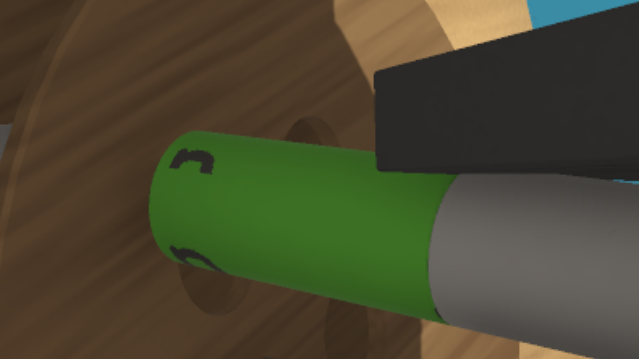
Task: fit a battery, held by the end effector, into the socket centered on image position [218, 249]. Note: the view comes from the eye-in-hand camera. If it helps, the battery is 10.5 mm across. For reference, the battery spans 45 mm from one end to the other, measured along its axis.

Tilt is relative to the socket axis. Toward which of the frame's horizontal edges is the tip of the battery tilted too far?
Toward the top edge
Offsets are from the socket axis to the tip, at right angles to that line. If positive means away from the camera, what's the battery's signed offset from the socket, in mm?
-8.5 mm
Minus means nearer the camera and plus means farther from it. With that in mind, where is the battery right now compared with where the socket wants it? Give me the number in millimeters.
-8.5 mm
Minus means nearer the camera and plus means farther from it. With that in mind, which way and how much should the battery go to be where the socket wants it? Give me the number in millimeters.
+8.5 mm
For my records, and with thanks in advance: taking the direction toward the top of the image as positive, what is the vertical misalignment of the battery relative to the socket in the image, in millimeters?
+4.3 mm
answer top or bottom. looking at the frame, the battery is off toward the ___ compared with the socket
top
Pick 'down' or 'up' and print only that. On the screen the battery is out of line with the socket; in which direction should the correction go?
down
